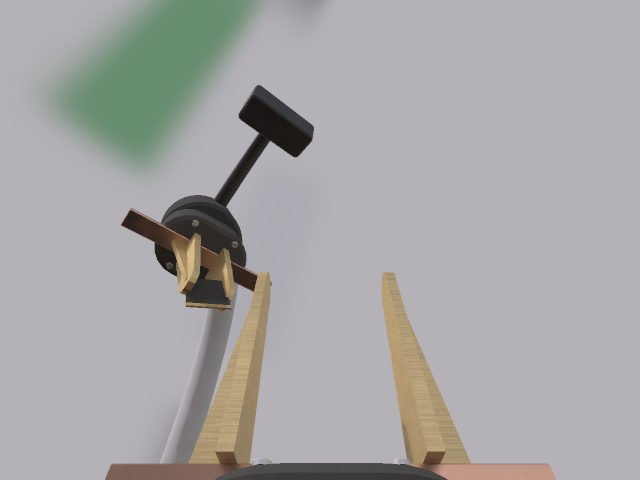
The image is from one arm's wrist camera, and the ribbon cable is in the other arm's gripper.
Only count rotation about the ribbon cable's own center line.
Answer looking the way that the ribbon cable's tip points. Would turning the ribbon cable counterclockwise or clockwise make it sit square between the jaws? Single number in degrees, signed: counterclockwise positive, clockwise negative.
22
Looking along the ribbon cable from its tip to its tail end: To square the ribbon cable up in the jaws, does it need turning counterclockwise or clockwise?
Clockwise
